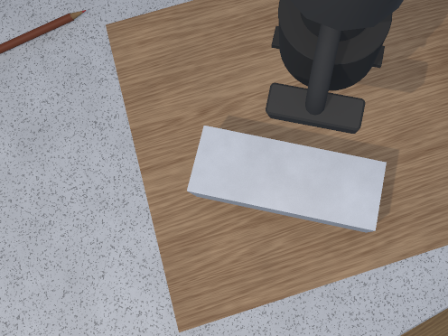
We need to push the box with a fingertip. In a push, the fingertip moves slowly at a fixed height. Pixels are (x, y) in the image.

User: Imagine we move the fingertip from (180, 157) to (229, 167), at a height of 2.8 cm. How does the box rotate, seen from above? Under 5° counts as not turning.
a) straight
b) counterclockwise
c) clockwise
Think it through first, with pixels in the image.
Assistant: In the image, it goes mostly right.
The center of mass is at (287, 180).
The push's line passes through the center of mass.
Pushing right, through the center of mass, slides it with almost no turn.
Answer: a
